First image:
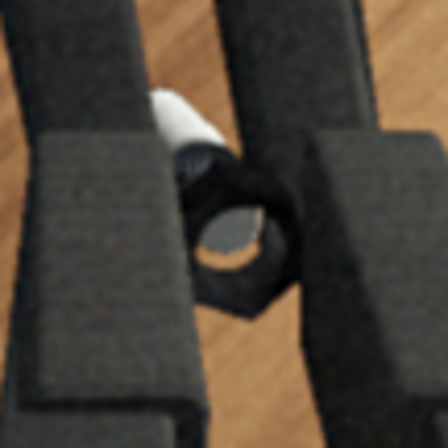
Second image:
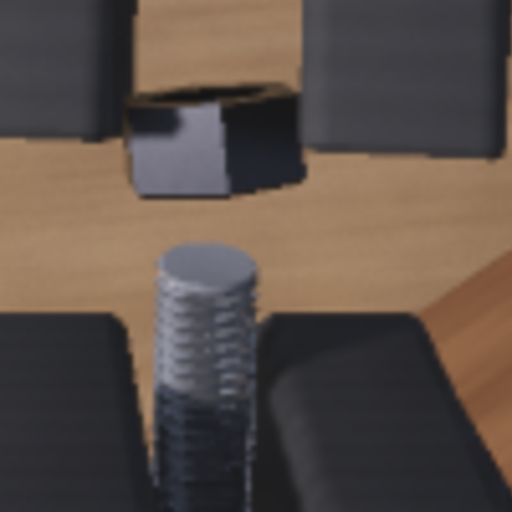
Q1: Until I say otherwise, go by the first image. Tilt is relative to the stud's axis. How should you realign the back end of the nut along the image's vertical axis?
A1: Tilt it up
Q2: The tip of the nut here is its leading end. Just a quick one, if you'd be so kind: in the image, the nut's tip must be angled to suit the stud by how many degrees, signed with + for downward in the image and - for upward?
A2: +15°
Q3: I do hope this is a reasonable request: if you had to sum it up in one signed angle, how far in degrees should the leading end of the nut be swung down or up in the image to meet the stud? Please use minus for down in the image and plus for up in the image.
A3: -15°
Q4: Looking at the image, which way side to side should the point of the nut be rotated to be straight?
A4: Right
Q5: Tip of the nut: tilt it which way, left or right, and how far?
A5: 8° to the right
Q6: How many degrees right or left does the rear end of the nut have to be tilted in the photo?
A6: 8° left.
